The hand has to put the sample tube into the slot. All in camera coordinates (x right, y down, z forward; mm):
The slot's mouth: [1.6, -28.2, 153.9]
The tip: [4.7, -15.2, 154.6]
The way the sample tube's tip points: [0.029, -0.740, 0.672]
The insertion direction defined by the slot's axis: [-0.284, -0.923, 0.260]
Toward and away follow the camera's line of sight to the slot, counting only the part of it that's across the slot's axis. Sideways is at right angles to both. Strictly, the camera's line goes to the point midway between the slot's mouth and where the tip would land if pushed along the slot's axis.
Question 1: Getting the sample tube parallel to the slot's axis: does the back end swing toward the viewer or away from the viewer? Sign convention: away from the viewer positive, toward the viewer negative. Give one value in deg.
30
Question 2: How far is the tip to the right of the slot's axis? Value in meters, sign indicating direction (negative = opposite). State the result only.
-0.001
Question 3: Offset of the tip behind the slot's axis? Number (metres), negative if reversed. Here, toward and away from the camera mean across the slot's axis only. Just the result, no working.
0.004
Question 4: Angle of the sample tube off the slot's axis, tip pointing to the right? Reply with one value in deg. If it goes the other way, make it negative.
12
